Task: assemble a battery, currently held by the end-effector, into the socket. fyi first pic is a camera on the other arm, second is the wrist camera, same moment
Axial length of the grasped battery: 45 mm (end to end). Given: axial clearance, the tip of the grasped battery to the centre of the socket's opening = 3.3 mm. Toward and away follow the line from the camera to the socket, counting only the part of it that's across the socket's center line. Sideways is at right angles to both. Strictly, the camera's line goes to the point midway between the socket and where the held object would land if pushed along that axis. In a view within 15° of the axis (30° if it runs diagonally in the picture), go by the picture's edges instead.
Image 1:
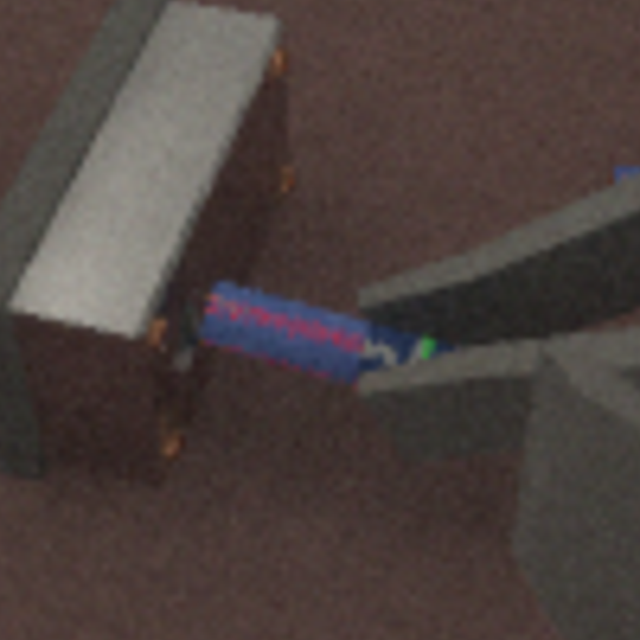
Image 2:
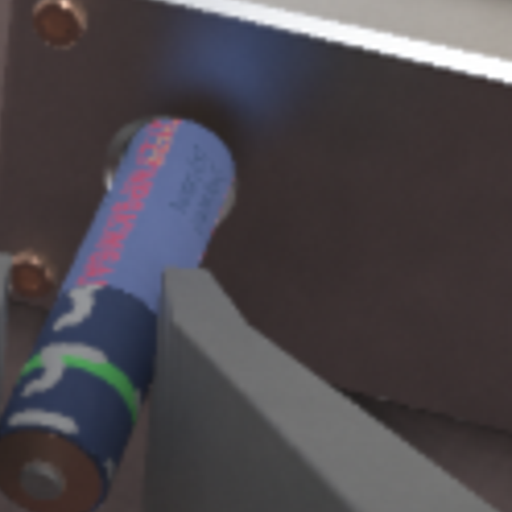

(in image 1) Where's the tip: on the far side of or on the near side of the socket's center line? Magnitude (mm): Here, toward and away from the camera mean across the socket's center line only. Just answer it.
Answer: near side, 2.3 mm

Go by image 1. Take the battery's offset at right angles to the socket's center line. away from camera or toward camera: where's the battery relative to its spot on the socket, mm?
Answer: toward camera, 2.3 mm

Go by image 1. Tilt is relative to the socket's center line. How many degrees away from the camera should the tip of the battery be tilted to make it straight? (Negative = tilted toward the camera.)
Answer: 5.2°

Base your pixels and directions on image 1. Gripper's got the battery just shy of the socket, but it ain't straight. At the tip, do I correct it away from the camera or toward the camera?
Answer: Away

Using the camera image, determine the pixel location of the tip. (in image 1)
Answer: (210, 312)

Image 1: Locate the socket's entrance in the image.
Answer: (189, 330)

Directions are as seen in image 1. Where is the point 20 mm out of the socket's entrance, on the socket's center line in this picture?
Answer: (306, 356)

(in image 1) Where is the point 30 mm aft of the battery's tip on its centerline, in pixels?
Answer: (387, 361)

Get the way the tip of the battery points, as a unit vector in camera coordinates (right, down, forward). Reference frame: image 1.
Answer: [-0.95, -0.26, 0.17]

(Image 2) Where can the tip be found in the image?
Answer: (181, 162)

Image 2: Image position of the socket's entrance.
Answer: (169, 177)

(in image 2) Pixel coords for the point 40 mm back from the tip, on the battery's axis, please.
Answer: (59, 441)

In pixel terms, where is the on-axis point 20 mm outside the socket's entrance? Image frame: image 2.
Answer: (114, 283)

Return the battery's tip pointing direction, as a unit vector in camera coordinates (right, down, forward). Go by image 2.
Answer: [0.29, -0.61, 0.74]

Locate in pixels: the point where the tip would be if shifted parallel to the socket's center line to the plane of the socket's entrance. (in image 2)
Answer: (189, 145)

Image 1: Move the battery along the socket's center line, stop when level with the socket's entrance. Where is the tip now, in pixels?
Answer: (191, 307)
